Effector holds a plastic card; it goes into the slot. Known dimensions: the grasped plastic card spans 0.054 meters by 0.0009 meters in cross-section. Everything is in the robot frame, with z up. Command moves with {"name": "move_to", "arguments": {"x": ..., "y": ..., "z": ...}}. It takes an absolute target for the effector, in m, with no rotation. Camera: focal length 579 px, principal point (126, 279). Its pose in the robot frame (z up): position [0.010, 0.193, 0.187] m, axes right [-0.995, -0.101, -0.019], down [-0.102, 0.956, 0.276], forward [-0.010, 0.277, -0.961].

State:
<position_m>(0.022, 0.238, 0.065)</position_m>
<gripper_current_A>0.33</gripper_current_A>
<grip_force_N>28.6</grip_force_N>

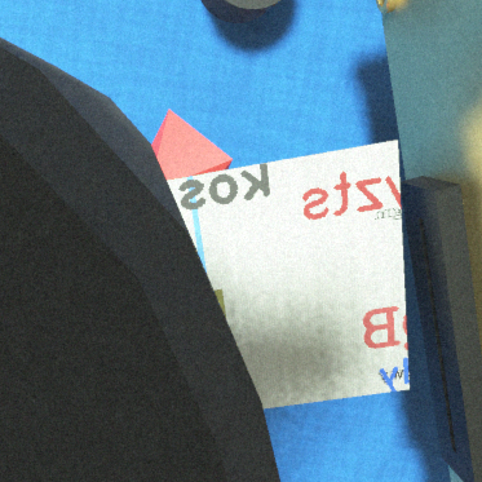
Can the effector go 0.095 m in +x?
{"name": "move_to", "arguments": {"x": 0.117, "y": 0.238, "z": 0.065}}

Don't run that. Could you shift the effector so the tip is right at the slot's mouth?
{"name": "move_to", "arguments": {"x": 0.012, "y": 0.252, "z": 0.066}}
